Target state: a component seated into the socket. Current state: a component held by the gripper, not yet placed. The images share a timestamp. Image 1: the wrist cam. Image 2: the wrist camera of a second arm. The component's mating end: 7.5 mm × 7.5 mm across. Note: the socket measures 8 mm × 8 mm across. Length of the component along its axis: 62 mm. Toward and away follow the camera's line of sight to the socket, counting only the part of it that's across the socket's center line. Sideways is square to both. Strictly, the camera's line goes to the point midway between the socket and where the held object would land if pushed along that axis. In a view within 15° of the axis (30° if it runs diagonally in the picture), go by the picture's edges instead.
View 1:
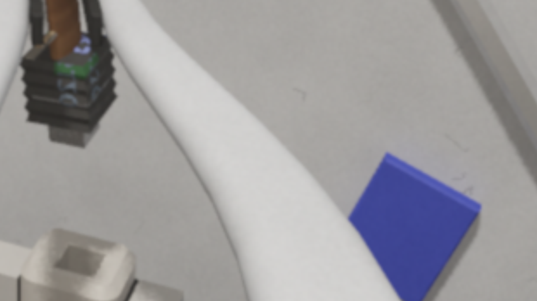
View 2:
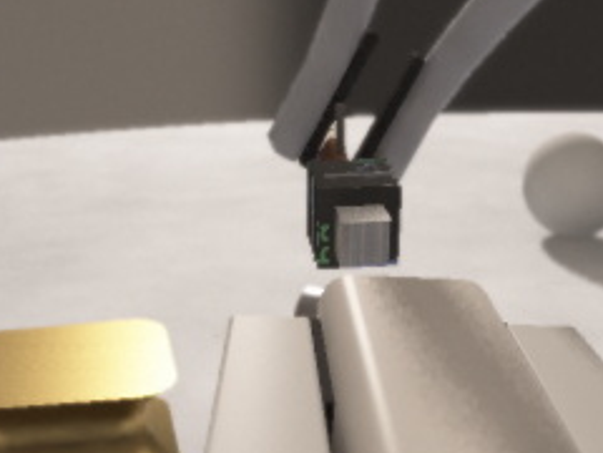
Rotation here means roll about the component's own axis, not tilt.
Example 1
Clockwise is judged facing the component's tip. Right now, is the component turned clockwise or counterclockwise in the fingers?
counterclockwise
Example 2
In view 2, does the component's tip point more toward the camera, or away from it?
toward
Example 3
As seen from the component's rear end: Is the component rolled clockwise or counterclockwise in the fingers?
clockwise
